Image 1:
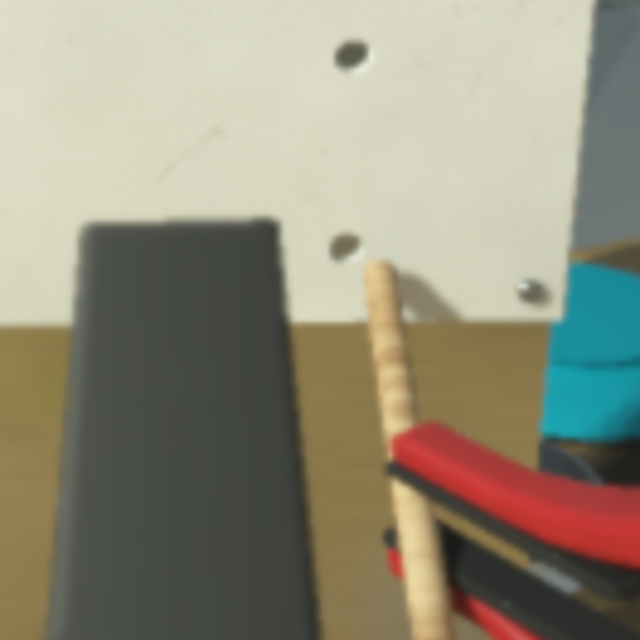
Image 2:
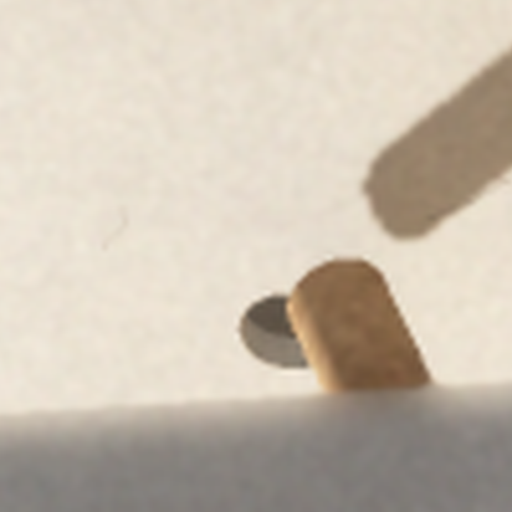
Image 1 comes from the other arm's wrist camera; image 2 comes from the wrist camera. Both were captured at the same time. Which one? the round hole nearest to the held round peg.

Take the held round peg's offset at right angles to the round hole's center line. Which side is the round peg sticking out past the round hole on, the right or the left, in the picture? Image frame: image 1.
right
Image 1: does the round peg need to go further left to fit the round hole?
yes
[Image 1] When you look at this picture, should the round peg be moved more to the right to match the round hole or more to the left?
left
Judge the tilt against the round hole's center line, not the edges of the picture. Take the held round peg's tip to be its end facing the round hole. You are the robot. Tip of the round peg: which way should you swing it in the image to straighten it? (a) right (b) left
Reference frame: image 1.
b
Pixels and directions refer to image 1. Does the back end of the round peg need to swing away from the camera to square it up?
No
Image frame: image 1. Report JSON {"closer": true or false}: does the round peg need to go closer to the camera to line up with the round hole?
{"closer": true}
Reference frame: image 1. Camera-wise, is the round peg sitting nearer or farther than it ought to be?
farther
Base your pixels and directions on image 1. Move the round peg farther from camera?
No
